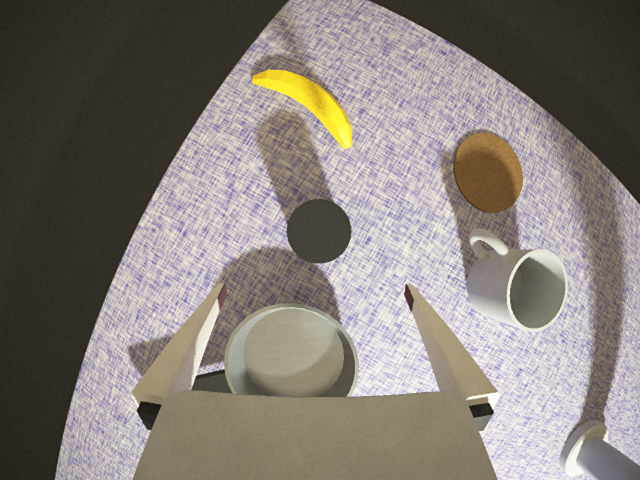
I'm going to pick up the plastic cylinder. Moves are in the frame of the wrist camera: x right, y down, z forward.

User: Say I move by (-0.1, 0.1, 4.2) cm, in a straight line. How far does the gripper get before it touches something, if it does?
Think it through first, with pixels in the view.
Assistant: Path of the gripper's tip: (315, 290) to (315, 282)
Height above the table: 12.3 cm to 8.1 cm
Nothing is in the way.
Answer: All the way
